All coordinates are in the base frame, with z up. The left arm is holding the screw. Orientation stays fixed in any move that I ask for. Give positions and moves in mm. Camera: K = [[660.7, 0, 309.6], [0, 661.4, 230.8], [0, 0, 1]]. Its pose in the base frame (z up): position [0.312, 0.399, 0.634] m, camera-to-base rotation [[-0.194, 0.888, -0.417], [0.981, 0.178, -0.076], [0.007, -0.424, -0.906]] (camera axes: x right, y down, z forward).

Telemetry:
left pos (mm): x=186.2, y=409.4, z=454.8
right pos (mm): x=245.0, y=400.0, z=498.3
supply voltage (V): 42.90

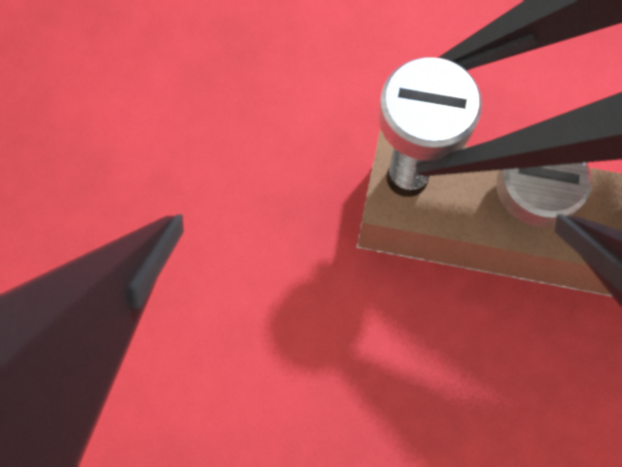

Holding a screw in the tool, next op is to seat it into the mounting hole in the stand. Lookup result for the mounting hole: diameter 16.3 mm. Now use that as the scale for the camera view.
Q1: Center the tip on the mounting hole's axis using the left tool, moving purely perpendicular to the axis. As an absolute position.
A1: x=186.2, y=409.3, z=454.8

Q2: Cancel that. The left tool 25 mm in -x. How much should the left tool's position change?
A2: x=-25.0, y=0.0, z=0.0

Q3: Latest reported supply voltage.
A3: 42.90 V
